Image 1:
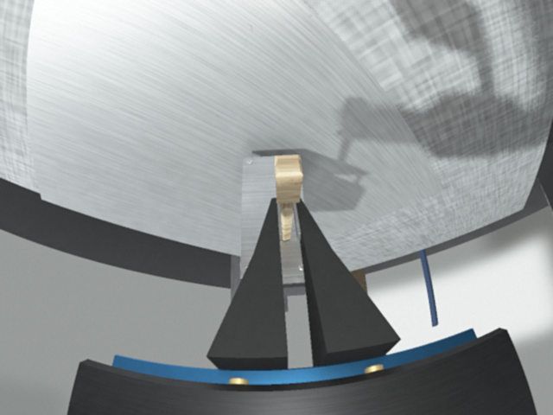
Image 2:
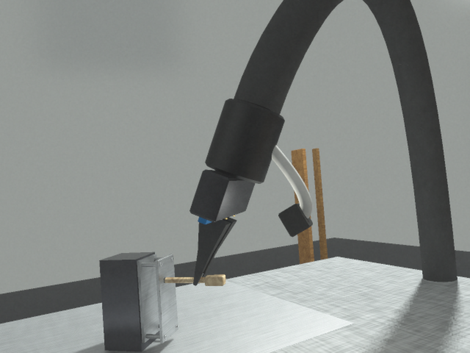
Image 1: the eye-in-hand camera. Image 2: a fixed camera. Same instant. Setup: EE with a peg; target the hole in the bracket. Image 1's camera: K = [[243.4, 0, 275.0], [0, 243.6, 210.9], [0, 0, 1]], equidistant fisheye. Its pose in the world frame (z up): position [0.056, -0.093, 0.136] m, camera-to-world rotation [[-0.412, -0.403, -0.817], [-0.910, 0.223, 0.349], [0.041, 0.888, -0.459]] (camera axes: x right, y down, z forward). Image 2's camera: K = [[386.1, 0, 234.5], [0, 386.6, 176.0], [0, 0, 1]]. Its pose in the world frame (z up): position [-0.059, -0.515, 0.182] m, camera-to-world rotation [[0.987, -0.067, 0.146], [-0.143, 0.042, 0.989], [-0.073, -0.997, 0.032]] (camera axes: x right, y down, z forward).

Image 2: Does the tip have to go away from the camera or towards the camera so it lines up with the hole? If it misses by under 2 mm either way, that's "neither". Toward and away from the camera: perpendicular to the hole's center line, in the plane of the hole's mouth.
neither
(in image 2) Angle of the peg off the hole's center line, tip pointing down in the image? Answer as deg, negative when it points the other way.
0
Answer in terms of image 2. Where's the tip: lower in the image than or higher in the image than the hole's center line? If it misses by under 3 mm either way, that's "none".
none
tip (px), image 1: [285, 235]
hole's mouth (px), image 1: [285, 236]
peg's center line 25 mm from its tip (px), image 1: [286, 218]
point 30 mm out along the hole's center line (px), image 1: [286, 216]
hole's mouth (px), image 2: [164, 280]
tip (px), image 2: [165, 280]
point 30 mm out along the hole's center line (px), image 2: [188, 280]
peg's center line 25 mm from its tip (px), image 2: [185, 280]
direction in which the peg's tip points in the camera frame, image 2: [-0.96, 0.07, 0.25]
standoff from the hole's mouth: 1.5 mm
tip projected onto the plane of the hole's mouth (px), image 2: [164, 280]
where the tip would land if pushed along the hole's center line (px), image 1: [285, 236]
